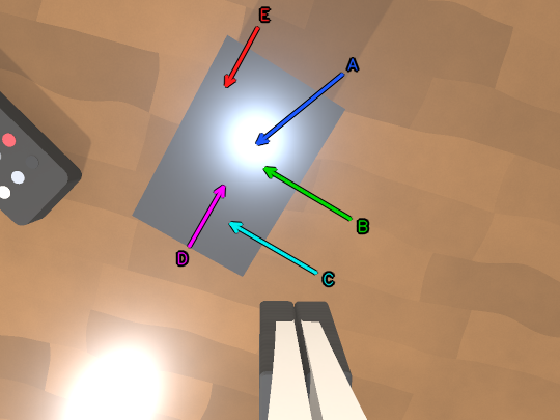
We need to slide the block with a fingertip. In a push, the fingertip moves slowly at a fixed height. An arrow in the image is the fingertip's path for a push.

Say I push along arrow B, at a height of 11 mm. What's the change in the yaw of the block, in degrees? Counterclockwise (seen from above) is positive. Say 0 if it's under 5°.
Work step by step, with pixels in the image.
The push goes from [349, 218] to [265, 168].
In the image, it goes mostly left.
The center of mass is at [239, 158].
The push's line passes through the center of mass.
Pushing left, through the center of mass, slides it with almost no turn.
Answer: 0
